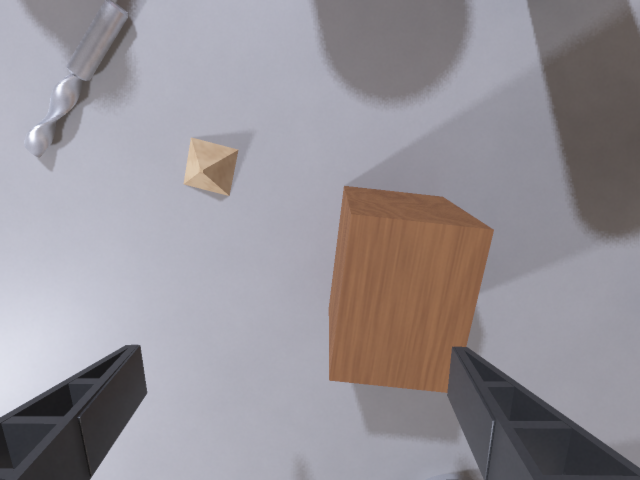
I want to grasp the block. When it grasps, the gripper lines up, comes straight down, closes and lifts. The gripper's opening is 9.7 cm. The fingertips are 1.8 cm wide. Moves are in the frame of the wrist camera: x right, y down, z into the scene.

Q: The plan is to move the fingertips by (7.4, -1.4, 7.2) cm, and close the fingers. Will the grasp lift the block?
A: No

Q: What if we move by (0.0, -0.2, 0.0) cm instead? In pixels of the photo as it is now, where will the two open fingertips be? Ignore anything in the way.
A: (144, 362) and (449, 364)

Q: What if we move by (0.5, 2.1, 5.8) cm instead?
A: (208, 375) and (418, 376)
